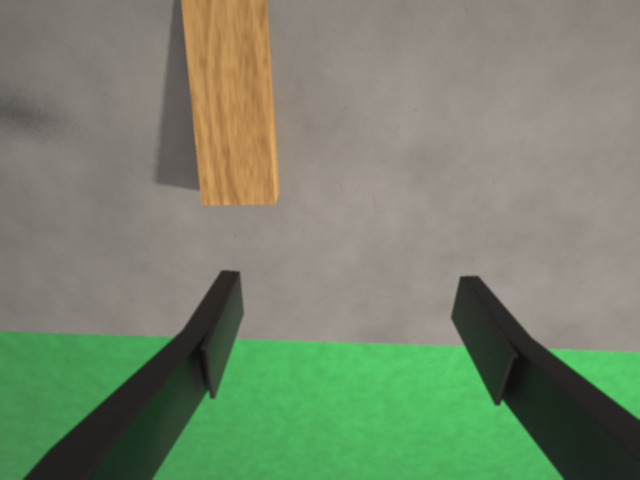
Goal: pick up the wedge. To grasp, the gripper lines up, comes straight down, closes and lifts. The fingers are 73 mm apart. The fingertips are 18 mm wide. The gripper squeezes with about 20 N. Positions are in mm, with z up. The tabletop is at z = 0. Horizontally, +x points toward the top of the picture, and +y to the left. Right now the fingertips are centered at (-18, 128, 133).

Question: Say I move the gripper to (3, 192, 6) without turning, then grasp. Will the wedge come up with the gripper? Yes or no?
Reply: Yes

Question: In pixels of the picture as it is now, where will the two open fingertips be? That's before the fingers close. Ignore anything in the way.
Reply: (184, 152) and (296, 154)

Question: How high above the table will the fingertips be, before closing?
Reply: 6 mm
